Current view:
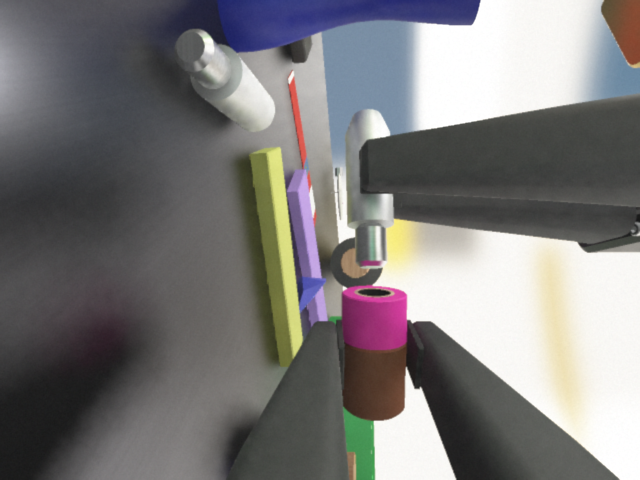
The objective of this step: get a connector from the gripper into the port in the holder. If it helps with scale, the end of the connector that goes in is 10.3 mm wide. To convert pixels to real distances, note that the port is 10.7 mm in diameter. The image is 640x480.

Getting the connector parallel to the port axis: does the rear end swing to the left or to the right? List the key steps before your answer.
Tip at (371, 267)
50 mm back along its center line: (366, 125)
If it were straight, that would be at (373, 108)
The difference has a component of 7.2 px to the left
At about 3.06 px/mm, that's 7.2 / 3.06 = 2.4 mm
Its rear end leans asin(2.4 / 50) = 3° that way, so its tip points to the right
Answer: Right
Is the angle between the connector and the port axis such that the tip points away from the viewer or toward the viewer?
Toward
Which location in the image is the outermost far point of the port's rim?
(374, 288)
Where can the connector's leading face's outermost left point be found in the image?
(360, 267)
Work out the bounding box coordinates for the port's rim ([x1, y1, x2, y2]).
[357, 288, 390, 296]
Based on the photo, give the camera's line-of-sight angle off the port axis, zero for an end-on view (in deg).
77
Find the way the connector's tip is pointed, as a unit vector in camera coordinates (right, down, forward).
[0.01, 0.98, -0.20]
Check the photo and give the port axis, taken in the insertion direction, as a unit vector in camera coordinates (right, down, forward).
[0.00, 1.00, 0.09]
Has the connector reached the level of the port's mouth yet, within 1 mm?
No
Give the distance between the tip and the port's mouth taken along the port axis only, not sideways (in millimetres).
8.2
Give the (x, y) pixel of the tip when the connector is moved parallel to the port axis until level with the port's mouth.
(371, 292)
